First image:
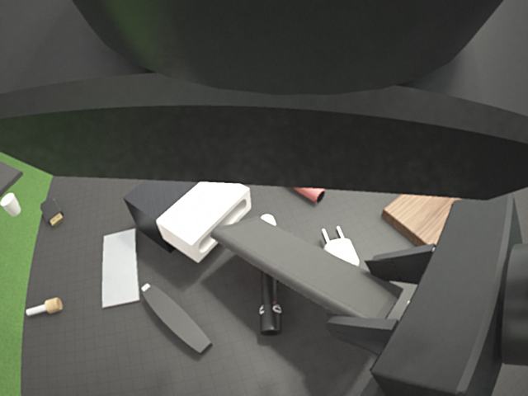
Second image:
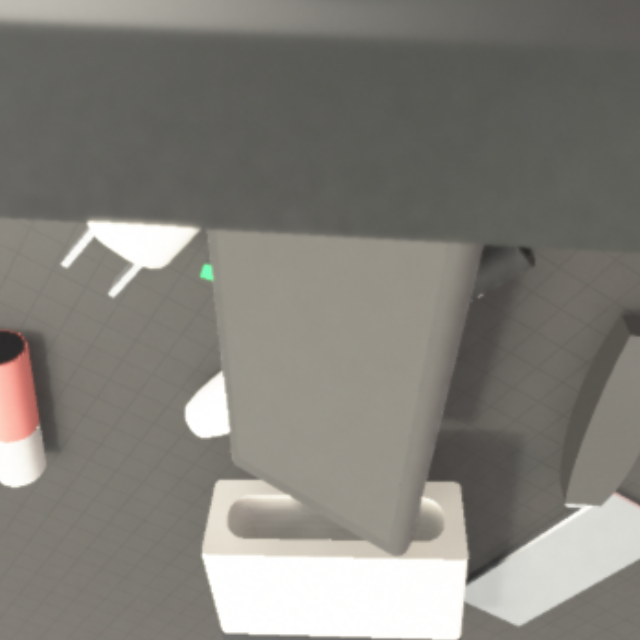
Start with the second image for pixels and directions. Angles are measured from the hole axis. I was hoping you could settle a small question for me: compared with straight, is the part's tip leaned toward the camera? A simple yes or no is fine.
No

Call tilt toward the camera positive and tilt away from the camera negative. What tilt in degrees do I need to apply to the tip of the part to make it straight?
+8.4°

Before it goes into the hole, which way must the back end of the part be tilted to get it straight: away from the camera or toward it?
The back end must be tilted 8.4° away from the camera.

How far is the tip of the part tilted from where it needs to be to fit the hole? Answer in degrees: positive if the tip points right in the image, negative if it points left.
-4.4°

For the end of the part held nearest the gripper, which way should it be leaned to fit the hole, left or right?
left

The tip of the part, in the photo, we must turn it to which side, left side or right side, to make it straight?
right

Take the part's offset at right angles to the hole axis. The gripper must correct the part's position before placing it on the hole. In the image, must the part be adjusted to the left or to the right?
To the right

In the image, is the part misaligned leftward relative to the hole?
Yes

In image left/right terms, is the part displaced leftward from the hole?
Yes

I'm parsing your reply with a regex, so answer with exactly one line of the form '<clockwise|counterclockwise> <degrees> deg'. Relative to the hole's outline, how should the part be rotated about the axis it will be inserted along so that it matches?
counterclockwise 27.8 deg

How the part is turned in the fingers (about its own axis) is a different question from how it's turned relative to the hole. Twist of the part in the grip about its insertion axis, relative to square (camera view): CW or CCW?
CW

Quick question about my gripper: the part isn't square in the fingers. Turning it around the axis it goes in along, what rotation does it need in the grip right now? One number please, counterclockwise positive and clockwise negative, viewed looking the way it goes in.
27.8°
